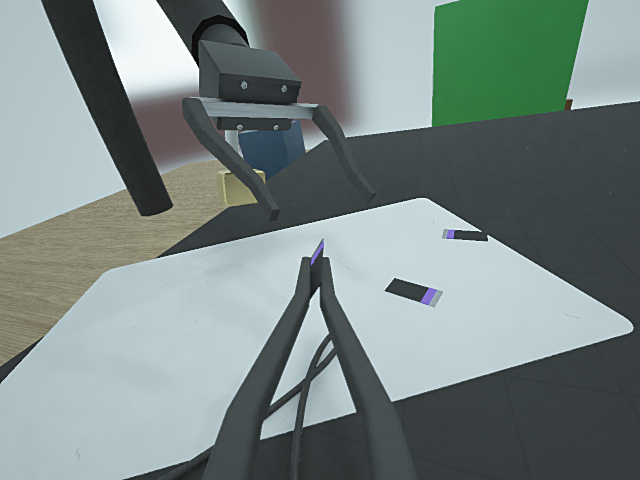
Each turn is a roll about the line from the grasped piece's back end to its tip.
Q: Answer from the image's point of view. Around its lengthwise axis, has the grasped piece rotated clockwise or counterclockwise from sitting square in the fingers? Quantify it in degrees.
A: 25° clockwise
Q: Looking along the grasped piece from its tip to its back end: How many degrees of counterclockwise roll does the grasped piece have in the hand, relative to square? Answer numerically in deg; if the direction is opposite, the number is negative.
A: 25
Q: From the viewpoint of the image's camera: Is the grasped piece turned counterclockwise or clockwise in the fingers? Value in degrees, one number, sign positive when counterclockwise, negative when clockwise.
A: -25
